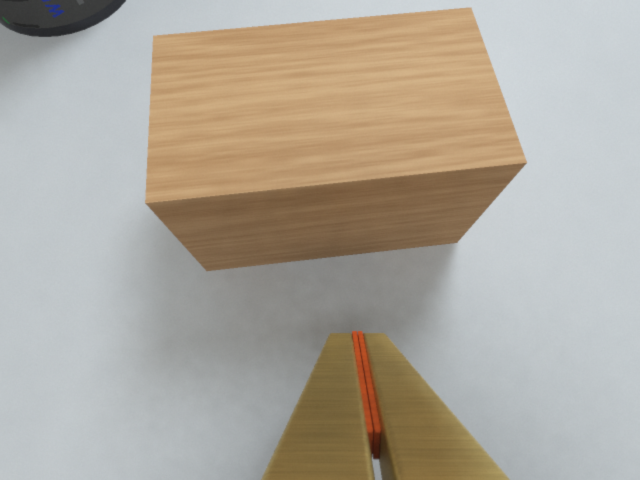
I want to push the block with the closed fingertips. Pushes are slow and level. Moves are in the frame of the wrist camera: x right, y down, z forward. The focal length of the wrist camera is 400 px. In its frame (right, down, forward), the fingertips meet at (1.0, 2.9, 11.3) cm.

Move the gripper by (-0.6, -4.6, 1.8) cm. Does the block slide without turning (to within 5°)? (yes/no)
yes

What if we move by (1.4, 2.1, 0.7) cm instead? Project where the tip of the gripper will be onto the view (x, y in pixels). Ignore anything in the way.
(399, 404)

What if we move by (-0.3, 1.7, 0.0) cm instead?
(345, 401)

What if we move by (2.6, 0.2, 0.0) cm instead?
(447, 350)
